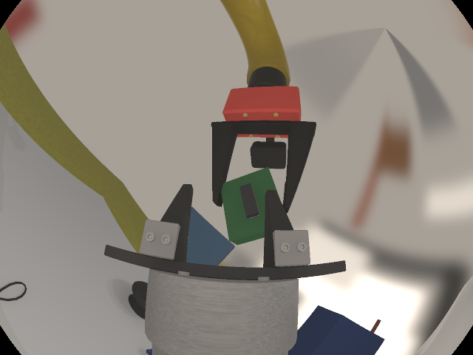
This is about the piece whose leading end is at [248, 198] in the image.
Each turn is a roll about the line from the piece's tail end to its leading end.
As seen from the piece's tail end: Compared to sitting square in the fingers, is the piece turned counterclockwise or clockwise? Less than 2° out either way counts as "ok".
Clockwise
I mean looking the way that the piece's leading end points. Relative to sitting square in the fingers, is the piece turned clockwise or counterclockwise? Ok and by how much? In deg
Clockwise, 23°
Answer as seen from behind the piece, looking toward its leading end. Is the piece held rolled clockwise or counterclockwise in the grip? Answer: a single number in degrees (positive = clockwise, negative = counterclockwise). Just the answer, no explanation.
23
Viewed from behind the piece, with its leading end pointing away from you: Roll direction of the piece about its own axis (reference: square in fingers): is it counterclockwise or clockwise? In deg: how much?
Clockwise, 23°
